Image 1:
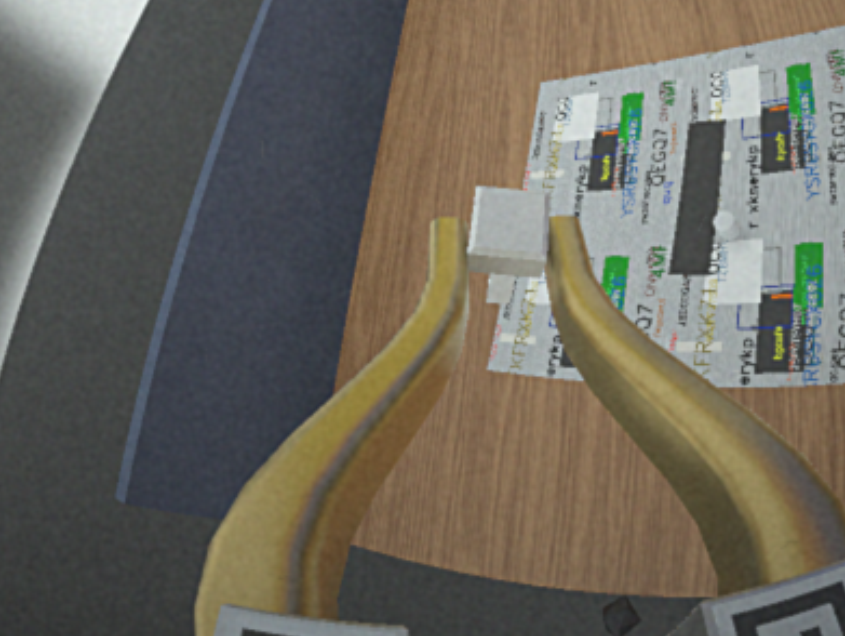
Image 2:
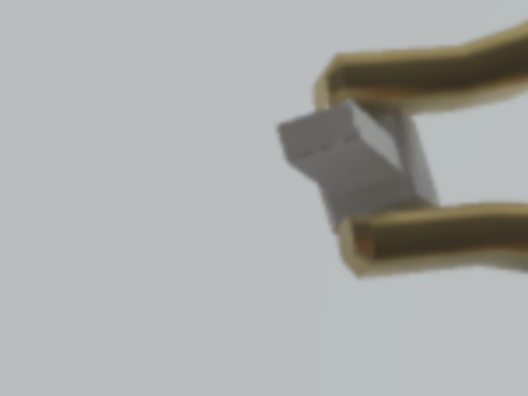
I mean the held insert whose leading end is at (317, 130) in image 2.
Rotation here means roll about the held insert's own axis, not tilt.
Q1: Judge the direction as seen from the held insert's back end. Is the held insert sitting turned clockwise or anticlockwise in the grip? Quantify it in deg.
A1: Clockwise, 7.2°
